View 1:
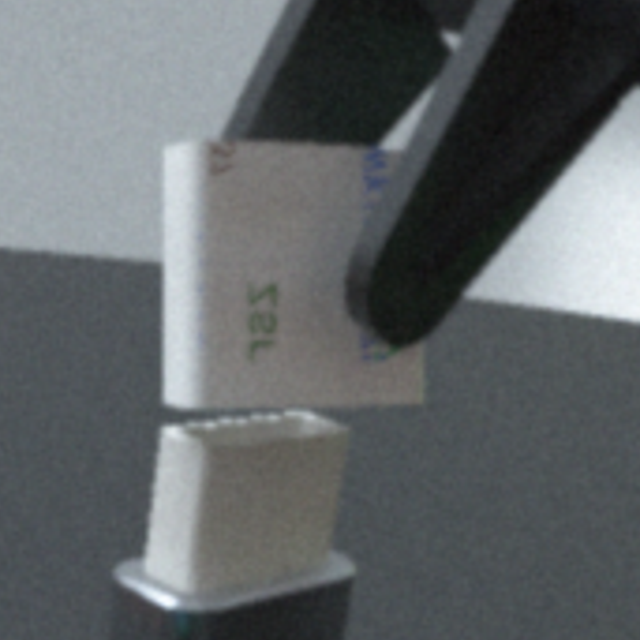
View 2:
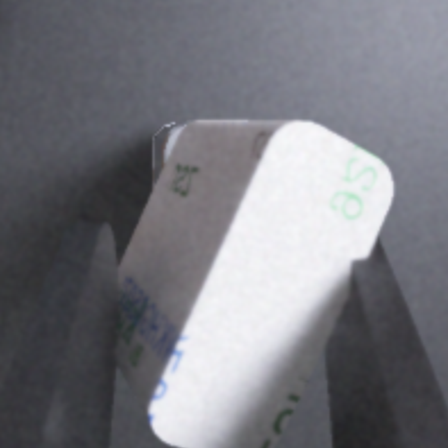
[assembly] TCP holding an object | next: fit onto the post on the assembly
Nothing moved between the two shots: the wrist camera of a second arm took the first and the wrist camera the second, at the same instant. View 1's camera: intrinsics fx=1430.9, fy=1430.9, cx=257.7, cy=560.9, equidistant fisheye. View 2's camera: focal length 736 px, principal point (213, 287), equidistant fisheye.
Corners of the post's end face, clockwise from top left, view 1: (158, 429), (303, 412), (353, 429), (209, 449)
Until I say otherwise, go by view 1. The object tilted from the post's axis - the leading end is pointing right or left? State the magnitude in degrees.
8 degrees right
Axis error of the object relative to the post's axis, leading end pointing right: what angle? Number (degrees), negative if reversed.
8
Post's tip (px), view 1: (259, 429)
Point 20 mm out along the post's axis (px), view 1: (282, 272)
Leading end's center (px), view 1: (295, 404)
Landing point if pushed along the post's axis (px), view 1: (289, 444)
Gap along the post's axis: 0.51 cm
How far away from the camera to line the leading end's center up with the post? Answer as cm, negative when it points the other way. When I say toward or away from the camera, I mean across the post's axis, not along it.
0.54
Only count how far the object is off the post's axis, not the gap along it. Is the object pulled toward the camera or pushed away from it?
pulled
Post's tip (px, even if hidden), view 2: (229, 247)
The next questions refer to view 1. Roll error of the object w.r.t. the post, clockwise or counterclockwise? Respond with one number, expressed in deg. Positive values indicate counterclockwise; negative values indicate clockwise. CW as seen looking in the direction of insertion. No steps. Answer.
-26
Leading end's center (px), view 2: (183, 243)
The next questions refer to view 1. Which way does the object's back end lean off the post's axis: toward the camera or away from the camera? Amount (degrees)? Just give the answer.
8 degrees away
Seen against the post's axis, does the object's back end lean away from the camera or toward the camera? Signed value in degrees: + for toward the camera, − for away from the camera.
-8
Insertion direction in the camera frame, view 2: [-0.10, -0.21, 0.97]
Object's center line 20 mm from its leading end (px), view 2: (235, 275)
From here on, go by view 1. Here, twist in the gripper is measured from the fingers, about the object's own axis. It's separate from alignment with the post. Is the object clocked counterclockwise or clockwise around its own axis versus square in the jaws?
Clockwise
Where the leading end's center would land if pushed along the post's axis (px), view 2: (181, 237)
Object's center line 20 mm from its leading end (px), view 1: (296, 239)
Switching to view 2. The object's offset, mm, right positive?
-6.5 mm
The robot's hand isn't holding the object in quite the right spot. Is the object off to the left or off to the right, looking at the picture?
It's off to the left.
